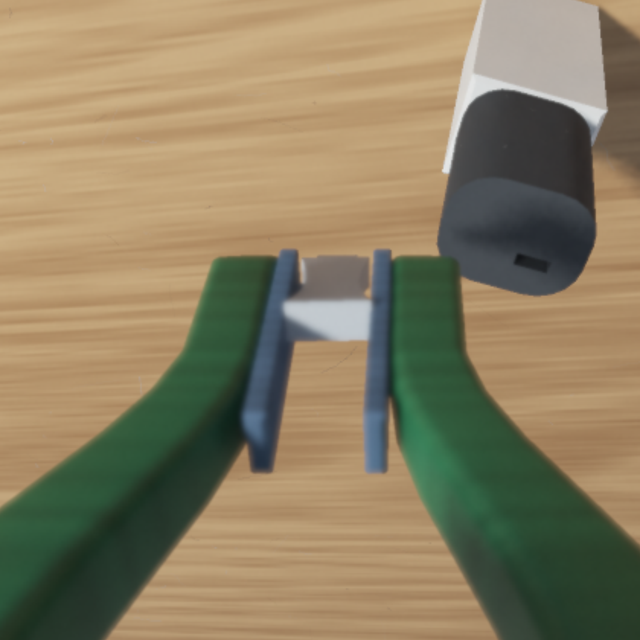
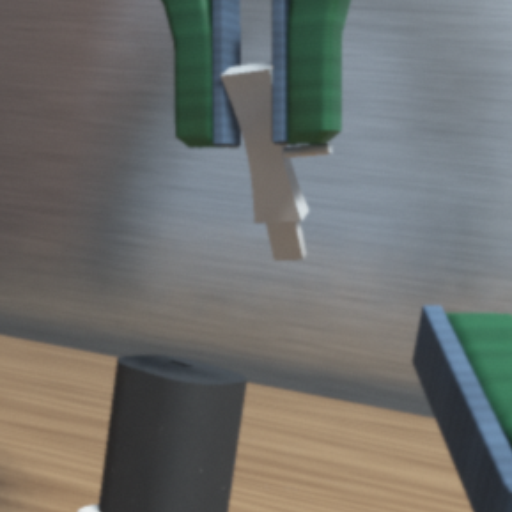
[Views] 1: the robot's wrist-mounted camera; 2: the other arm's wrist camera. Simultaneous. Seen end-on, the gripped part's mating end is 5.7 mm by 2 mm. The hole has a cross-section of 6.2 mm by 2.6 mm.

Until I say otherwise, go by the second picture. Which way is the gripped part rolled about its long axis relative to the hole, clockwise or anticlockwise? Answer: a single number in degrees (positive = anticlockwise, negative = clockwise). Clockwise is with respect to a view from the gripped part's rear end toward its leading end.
15
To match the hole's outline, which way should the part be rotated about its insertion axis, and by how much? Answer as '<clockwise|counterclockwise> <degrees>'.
clockwise 15
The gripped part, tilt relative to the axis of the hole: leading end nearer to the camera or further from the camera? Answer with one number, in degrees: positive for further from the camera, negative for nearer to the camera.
22
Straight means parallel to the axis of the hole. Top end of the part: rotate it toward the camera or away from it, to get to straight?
Away
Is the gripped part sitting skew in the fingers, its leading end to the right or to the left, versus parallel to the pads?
right
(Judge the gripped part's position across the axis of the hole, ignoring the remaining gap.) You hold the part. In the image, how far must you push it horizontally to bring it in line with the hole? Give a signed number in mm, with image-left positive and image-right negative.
+19.0 mm
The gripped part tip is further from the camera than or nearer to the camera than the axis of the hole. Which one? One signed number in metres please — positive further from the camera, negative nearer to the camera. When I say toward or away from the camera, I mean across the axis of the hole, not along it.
-0.0281
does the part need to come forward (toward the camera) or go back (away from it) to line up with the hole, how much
back, 28.1 mm
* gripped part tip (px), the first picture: (337, 261)
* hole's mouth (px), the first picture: (532, 263)
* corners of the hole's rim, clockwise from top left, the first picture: (517, 253), (551, 262), (546, 273), (513, 264)
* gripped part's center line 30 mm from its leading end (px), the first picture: (330, 308)
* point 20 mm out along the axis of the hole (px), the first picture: (529, 338)
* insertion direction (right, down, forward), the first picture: [0.13, -0.58, 0.80]
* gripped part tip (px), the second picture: (290, 257)
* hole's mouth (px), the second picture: (178, 363)
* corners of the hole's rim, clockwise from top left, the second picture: (163, 360), (171, 360), (193, 366), (185, 366)
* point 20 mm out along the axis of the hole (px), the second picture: (190, 272)
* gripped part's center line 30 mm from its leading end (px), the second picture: (256, 102)
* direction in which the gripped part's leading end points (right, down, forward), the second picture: [0.26, 0.87, 0.42]
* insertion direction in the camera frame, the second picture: [-0.13, 0.98, 0.12]
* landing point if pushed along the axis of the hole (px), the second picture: (268, 403)
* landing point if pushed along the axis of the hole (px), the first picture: (369, 163)
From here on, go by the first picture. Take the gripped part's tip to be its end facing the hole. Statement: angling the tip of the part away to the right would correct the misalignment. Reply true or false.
true
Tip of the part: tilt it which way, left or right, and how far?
7° to the right
